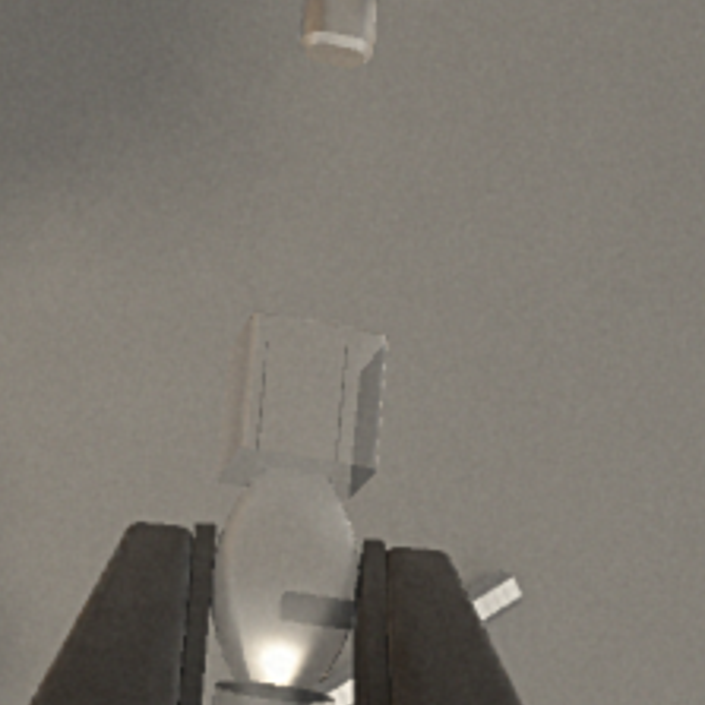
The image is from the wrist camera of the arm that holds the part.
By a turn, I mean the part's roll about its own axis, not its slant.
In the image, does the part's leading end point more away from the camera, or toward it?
away
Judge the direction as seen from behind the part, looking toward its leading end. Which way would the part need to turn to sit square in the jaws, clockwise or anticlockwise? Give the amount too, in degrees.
10° anticlockwise
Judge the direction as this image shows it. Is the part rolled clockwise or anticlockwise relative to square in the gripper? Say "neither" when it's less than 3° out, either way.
clockwise
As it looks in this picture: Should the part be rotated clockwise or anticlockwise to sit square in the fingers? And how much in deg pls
10° anticlockwise
